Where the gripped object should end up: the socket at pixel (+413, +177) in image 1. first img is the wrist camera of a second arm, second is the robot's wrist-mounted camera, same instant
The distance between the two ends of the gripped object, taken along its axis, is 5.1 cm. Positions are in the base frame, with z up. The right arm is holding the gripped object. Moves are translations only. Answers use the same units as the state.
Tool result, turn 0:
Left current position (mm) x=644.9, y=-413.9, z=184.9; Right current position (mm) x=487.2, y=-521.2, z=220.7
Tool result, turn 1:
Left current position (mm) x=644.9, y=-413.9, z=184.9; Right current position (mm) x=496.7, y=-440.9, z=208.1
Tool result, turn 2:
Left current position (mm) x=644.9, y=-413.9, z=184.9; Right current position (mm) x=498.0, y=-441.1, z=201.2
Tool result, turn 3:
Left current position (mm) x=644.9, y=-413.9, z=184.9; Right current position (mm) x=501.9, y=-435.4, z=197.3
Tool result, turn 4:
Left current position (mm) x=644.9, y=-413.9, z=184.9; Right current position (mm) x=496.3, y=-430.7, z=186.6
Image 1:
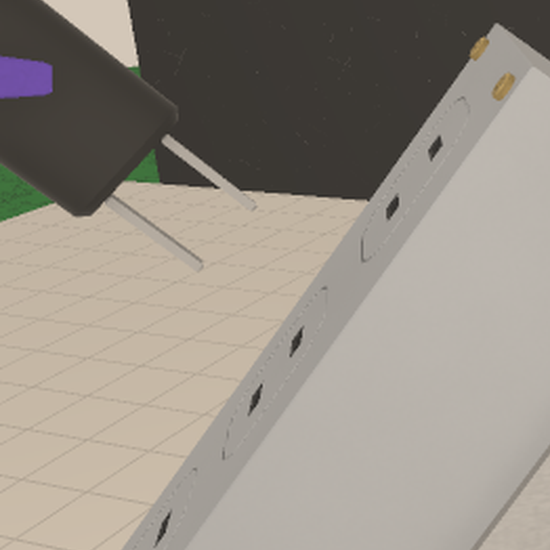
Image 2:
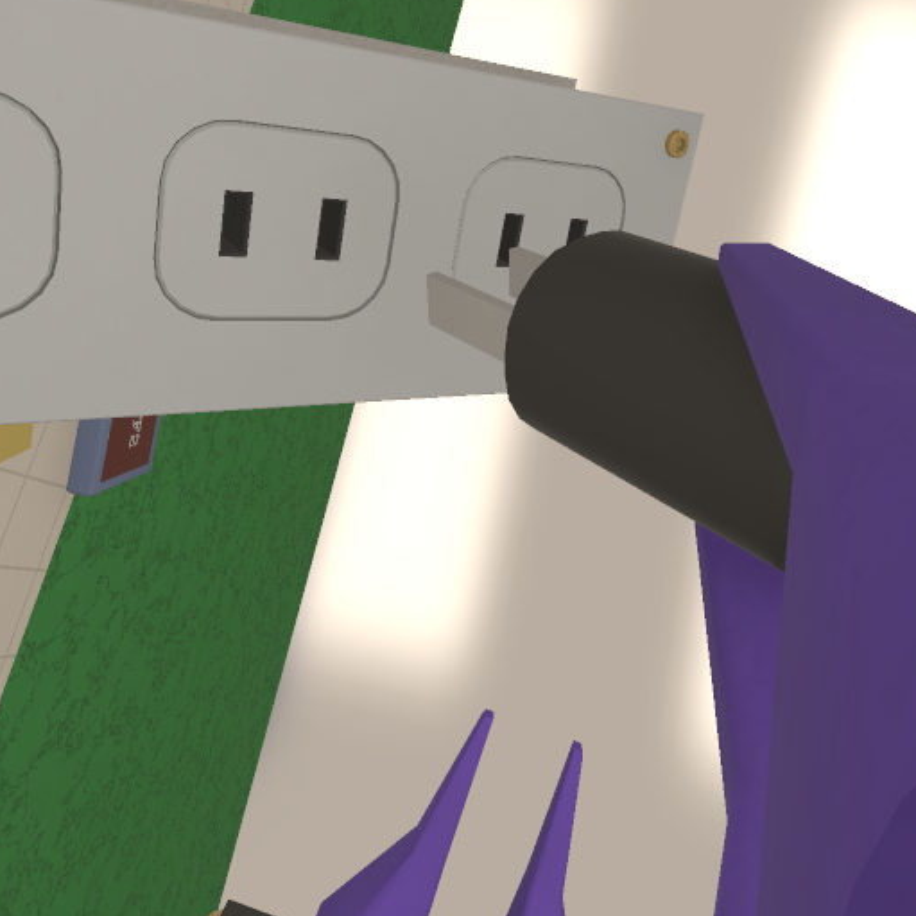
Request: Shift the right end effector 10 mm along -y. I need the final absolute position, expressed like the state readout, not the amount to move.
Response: x=496.3, y=-440.7, z=186.6
